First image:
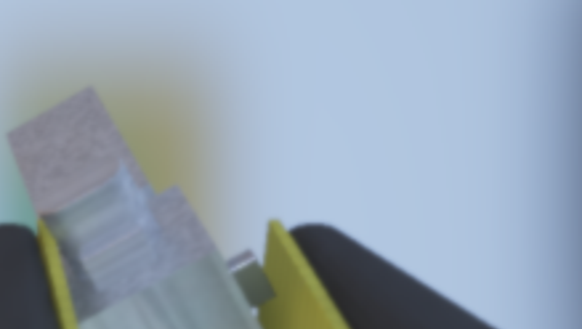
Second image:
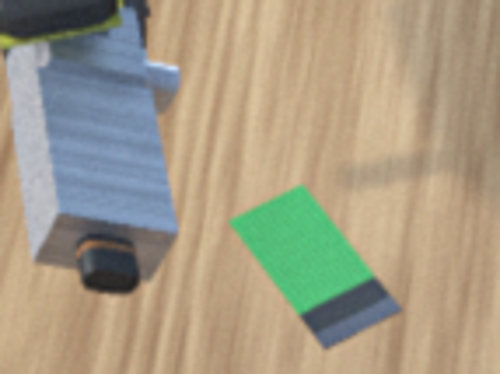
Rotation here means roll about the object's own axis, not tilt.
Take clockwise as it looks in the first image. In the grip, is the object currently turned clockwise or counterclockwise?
Counterclockwise
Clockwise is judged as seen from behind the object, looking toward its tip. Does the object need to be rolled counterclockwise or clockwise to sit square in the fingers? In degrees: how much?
Clockwise, 31 deg
